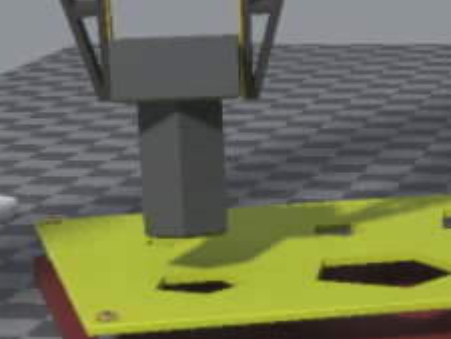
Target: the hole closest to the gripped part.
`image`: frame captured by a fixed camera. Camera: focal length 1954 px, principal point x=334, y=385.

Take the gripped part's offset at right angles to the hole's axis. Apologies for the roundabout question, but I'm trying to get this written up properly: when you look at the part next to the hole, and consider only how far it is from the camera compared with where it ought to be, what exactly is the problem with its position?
It's too far from the camera

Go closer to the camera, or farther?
Closer.

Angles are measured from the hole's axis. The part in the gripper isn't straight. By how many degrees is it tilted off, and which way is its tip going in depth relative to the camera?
7°, tip toward the camera

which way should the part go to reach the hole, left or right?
right

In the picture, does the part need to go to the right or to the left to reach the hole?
It needs to go to the right.

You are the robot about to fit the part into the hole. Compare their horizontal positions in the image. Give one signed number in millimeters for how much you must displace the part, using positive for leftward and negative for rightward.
-2.8 mm
